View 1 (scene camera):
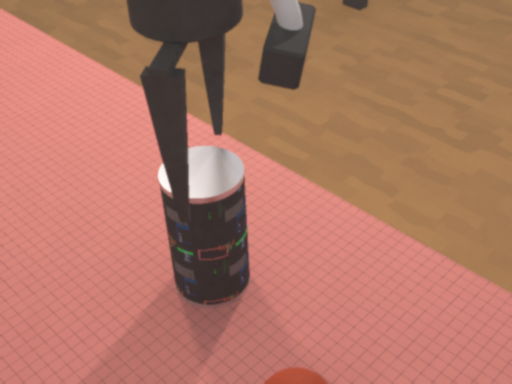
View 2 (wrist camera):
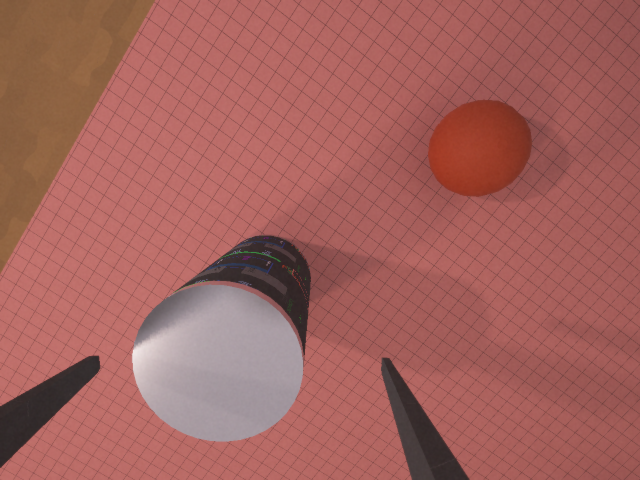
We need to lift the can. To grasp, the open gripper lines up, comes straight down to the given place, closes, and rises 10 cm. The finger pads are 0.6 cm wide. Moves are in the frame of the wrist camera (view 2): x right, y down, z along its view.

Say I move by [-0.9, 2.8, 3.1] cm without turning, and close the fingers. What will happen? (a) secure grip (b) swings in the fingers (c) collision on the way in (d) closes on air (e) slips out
e

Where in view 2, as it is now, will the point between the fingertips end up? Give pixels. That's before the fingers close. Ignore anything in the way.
[238, 398]
